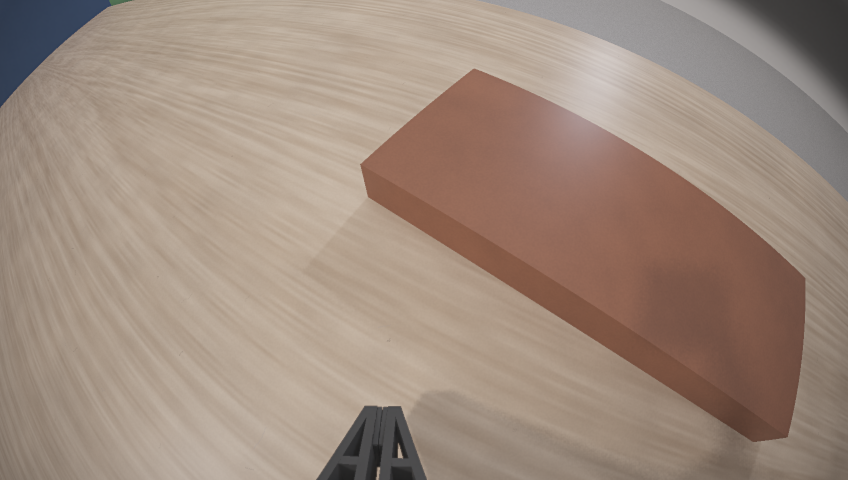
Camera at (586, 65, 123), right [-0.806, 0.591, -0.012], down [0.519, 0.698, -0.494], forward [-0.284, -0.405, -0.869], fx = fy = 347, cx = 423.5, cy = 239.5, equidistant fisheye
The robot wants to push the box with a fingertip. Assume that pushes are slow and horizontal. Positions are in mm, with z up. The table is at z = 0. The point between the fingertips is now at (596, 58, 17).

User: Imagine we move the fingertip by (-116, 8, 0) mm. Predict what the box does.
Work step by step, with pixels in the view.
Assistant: The push goes from (384, 418) to (638, 233).
In the view, it goes mostly right.
The center of mass is at (634, 241). Projected to the push's height, it's at (641, 233).
The push's line passes through the center of mass.
Pushing right, through the center of mass, slides it with almost no turn.
Answer: It slides along with almost no turn.
